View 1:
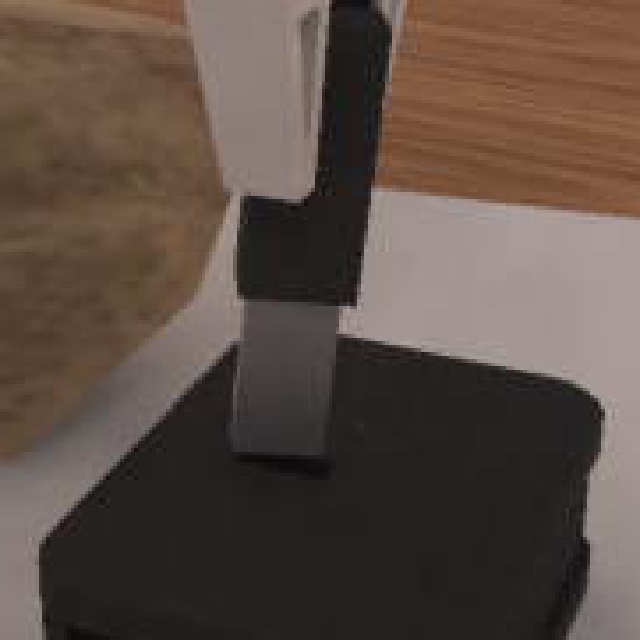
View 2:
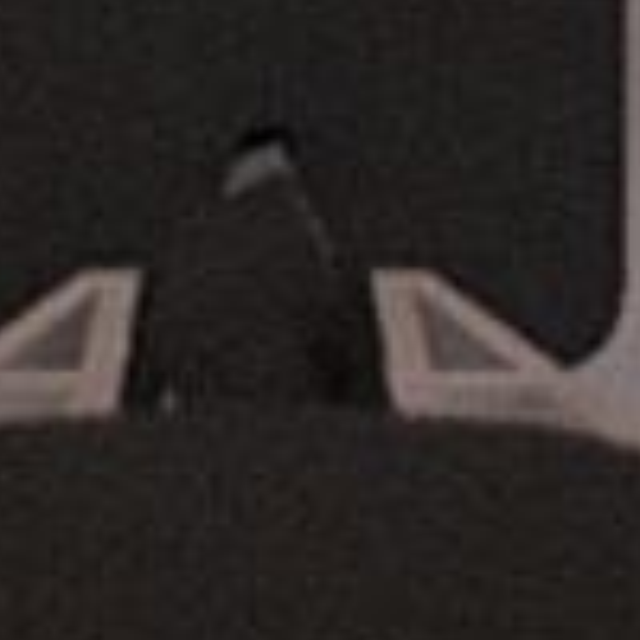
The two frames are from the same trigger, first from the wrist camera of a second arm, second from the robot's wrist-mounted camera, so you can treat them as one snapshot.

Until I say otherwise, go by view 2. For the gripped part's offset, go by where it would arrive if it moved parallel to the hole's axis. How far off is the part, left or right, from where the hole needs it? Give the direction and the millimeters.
1.5 mm right
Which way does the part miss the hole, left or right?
right
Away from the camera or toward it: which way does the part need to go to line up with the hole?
toward
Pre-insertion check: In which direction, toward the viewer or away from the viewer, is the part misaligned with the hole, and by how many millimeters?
Away from the viewer, 0.8 mm
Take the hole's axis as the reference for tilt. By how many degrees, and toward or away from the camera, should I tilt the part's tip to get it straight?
4 degrees, toward the camera.
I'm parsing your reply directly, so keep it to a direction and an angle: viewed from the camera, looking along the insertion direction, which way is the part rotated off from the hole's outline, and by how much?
counterclockwise 27°
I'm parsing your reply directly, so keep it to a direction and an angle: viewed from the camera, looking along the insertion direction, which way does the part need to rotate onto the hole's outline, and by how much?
clockwise 27°
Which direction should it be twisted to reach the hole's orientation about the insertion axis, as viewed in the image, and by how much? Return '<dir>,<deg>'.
clockwise,27
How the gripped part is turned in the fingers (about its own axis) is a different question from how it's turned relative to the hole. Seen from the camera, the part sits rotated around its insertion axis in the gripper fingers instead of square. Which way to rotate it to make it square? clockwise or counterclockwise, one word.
clockwise
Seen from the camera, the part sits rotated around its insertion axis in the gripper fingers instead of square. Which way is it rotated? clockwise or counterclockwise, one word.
counterclockwise
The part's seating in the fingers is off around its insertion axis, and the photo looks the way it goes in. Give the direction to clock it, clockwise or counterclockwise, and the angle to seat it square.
clockwise, 27°
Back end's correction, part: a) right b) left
a
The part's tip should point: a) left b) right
a
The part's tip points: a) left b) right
b
